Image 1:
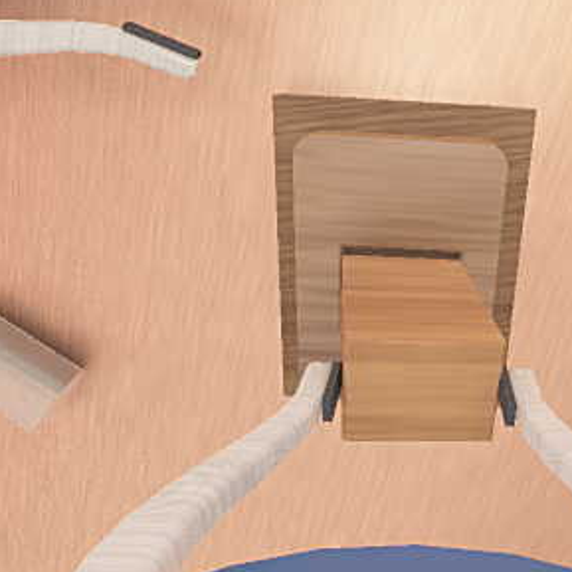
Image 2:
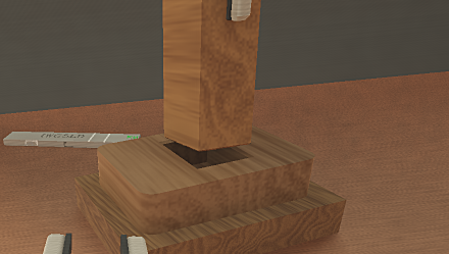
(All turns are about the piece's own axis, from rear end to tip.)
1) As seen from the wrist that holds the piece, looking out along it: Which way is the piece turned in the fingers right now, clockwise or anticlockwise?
clockwise
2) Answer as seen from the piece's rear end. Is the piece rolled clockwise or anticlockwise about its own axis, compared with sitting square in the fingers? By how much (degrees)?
clockwise, 3°
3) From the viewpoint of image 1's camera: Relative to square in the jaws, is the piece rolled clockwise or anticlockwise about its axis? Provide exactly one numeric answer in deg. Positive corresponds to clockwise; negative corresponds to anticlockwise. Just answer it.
3
